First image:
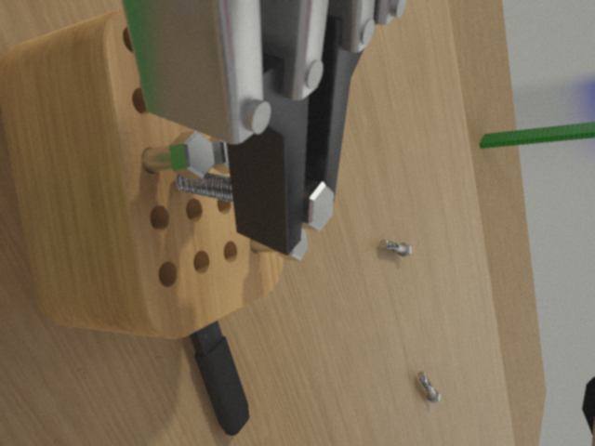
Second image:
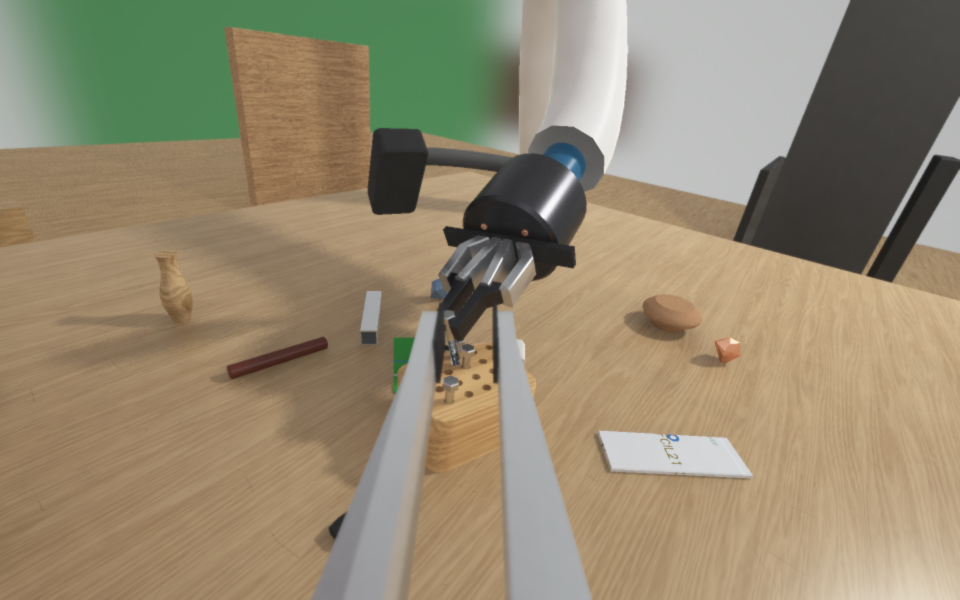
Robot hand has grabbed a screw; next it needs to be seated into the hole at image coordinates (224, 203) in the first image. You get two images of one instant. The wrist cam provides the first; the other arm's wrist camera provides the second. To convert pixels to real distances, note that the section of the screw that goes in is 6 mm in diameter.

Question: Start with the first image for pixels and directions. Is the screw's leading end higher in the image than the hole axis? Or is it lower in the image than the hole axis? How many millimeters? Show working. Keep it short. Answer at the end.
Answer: Leading end at (183, 179), hole at (224, 203)
Gap along the axis ≈ 1.7 mm
Pushed straight in, it lands at (178, 180)
Its miss has a component of 26.2 px toward the top of the picture
Scale that way ≈ 3.74 px/mm
Offset = 26.2 / 3.74 = 7.0 mm
Answer: Higher, 7.0 mm
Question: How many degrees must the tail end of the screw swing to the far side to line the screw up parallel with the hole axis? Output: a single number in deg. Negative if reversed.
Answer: 2
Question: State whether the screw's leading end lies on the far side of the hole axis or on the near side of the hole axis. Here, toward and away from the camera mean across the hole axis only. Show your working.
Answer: The first image: leading end at (183, 179), hole at (224, 203)
The second image: leading end at (455, 363), hole at (458, 382)
Let g be the gap along the axis, d the offset away from the first image's camera, and s the offset downward in the first image
s ≈ -7.0 mm
In the first image it looks -9.8 mm out along the axis: 0.78 g + 0.63 d + 0.02 s = -9.8
In the second image it looks 12.8 mm out along the axis: 0.78 g - 0.53 d - 0.31 s = 12.8
Solving: g = 1.7 mm, d = -17.5 mm
Answer: Near side
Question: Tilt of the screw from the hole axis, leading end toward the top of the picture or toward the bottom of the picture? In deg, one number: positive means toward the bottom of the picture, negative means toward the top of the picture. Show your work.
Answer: Leading end at (183, 179)
30 mm back along its center line: (280, 199)
If it were straight, that would be at (283, 170)
The difference has a component of 28.2 px toward the bottom of the picture
At about 4.51 px/mm, that's 28.2 / 4.51 = 6.3 mm
Its tail end leans asin(6.3 / 30) = 12° that way, so its leading end points toward the top of the picture
Answer: -12
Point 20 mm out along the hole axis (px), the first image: (283, 200)
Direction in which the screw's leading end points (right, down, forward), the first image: [-0.82, -0.19, 0.54]
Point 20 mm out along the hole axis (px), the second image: (460, 357)
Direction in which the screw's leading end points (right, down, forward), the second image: [0.09, 0.84, 0.54]
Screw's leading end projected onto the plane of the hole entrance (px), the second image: (455, 365)
